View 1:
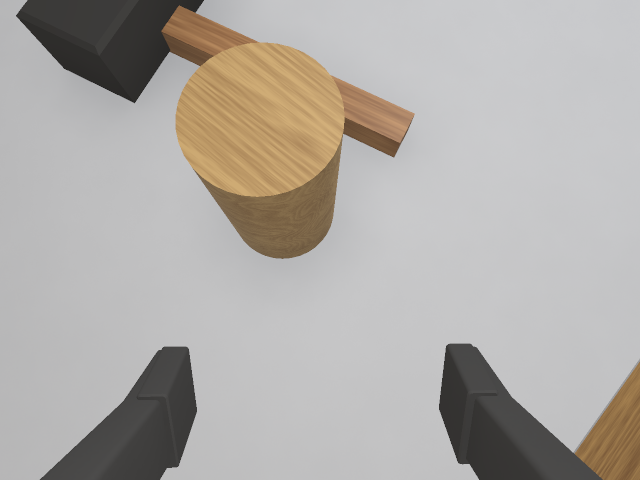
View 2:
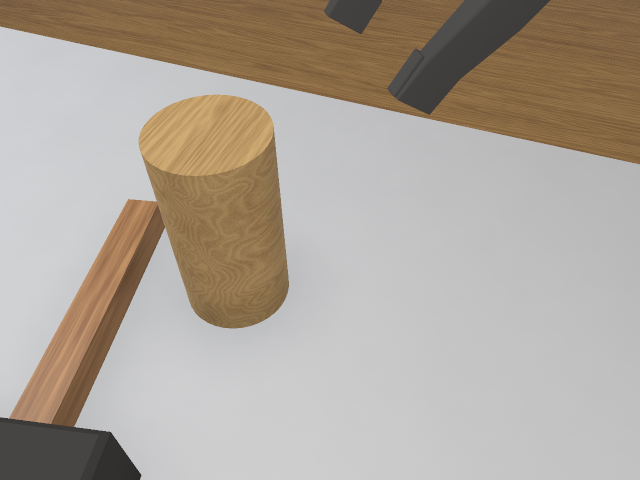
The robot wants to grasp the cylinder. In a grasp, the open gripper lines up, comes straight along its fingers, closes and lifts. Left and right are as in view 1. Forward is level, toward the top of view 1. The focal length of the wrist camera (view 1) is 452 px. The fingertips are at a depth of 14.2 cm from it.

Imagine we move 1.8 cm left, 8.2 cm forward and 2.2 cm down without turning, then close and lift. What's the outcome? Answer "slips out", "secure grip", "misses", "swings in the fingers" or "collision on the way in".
secure grip

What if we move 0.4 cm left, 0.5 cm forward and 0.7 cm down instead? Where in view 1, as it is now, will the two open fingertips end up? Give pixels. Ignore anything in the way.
[186, 361] and [422, 359]

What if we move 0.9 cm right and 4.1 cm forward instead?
[228, 252] and [461, 250]

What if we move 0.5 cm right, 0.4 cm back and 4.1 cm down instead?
[233, 382] and [427, 380]
